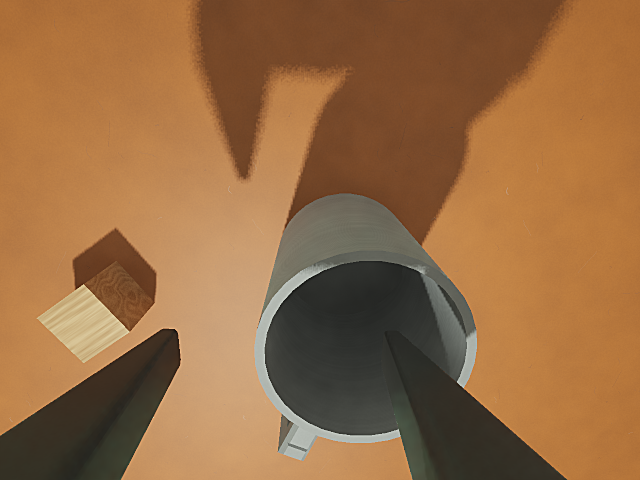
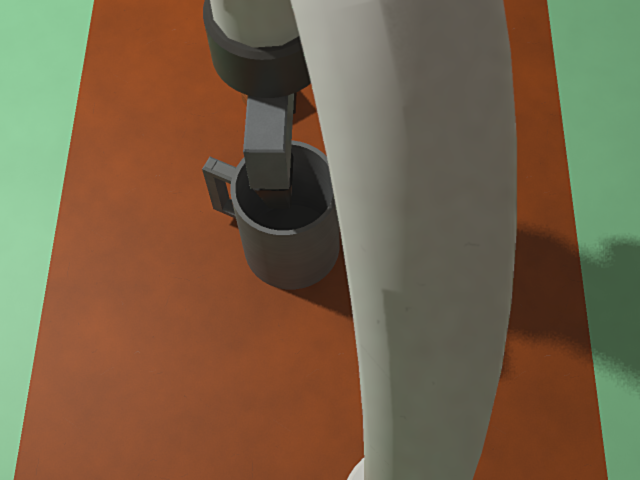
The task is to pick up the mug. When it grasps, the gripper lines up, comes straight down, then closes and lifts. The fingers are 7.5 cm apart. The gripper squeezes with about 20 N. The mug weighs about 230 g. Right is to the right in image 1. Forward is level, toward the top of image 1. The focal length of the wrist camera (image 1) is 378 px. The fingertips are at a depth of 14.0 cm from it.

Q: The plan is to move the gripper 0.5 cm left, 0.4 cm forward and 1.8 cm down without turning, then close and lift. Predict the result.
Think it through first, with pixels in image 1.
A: Open fingertips: [180, 313] and [362, 315]
Their height above the table: 6.9 cm
Way in: clear.
The fingers overlap it by 2.8 cm from their tips.
Width at the pads: 0.3 cm
Once gripped, the pads press on it head-on.
Weight: about 230 g
Center of mass: [344, 298], 3.4 cm horizontally from the middle of where it's gripped
The pads can hold that.
Answer: It's held firmly, and lifts cleanly.

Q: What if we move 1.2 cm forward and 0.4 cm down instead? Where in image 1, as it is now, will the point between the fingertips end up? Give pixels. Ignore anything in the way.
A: [281, 311]

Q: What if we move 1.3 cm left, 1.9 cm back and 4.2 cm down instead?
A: [263, 332]

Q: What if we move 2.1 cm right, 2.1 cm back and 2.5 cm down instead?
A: [334, 354]

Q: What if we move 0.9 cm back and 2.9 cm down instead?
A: [287, 328]
